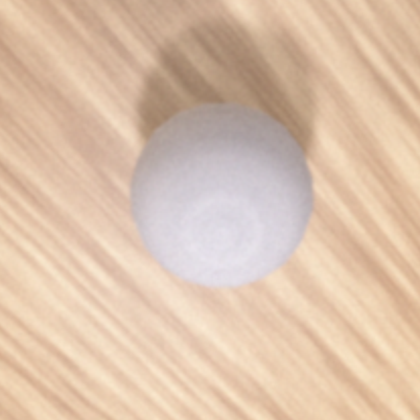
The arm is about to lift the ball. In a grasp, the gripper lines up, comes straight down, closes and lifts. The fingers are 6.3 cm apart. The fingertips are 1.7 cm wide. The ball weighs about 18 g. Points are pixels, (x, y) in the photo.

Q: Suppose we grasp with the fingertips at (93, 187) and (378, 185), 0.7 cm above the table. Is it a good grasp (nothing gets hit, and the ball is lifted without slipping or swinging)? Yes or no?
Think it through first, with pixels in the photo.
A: Way in: clear.
The fingers overlap it by 3.2 cm from their tips.
Width at the pads: 3.7 cm
Once gripped, the pads press on it head-on.
Weight: about 18 g
Center of mass: (221, 196), 0.3 cm horizontally from the middle of where it's gripped
The pads can hold that.
Answer: Yes
